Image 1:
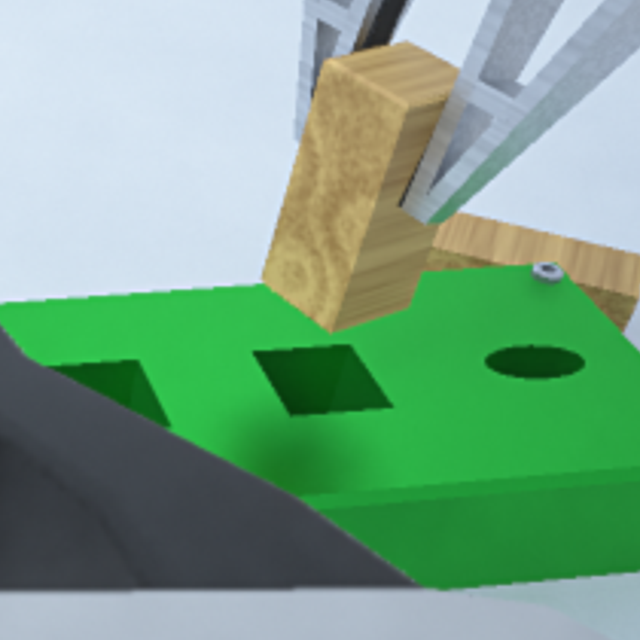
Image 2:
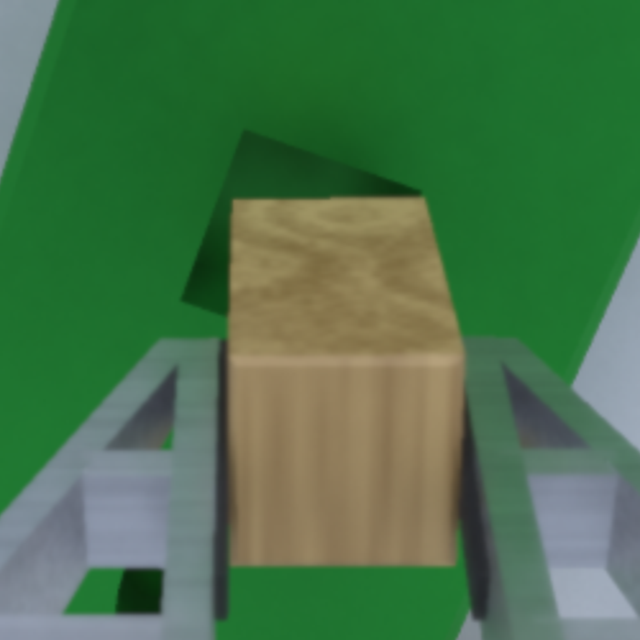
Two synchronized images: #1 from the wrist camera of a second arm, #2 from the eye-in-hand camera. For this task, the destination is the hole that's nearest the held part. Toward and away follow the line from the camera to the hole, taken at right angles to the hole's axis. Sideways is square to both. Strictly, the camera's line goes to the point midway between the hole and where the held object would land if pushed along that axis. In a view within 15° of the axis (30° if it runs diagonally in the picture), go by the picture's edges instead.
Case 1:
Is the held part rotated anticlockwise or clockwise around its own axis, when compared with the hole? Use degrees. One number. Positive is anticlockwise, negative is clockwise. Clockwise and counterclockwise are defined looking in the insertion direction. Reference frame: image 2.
20
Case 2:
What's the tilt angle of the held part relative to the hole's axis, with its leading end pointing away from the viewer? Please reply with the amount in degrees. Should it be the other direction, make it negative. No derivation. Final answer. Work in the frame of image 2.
-2
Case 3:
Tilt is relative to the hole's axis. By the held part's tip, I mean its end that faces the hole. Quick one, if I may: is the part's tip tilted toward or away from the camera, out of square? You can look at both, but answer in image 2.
Toward
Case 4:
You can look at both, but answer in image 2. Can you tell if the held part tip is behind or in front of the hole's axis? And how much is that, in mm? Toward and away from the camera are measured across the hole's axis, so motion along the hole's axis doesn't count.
1 mm in front
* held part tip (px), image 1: (332,296)
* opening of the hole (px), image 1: (321,379)
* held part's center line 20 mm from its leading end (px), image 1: (371,179)
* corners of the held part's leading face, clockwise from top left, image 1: (264,283), (334,262), (402,310), (330,333)
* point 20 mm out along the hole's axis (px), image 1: (353,272)
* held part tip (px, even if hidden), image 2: (326,287)
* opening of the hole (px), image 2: (299,246)
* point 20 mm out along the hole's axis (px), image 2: (307,315)
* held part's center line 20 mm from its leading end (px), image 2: (335,375)
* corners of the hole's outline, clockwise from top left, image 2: (243,128), (422,190), (353,360), (179,301)
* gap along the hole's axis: 15 mm
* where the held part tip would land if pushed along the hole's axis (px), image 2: (319,238)
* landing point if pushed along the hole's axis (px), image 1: (309,374)
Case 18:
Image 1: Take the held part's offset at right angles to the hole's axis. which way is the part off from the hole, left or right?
left
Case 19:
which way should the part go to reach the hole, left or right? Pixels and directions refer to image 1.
right
